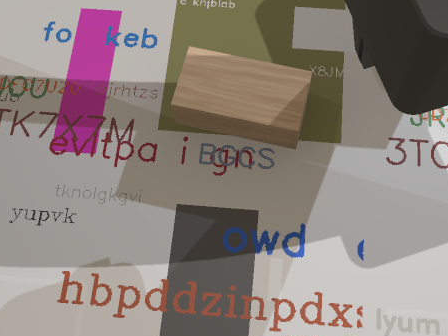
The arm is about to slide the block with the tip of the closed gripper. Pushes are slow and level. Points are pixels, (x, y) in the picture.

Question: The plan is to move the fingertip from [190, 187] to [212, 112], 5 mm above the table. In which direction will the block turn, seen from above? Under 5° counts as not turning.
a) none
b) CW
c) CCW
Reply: b
